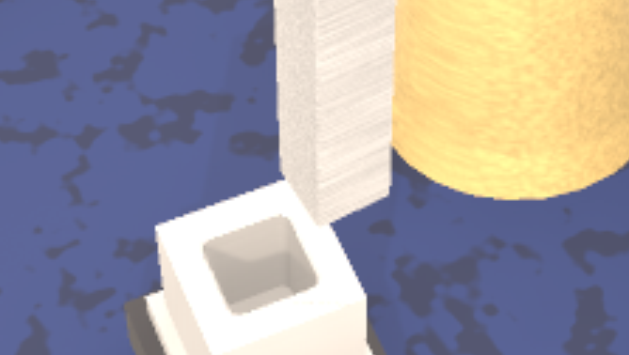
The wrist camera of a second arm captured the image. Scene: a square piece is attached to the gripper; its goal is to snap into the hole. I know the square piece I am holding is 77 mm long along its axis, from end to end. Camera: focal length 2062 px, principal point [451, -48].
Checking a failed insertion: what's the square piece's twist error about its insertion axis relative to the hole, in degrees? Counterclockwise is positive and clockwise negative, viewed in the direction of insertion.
6°
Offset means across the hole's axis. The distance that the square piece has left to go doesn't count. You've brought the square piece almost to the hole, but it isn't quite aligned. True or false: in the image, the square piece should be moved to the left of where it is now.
True
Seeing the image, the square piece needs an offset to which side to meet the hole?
The left
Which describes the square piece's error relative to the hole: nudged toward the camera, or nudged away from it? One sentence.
It's nudged away from the camera.
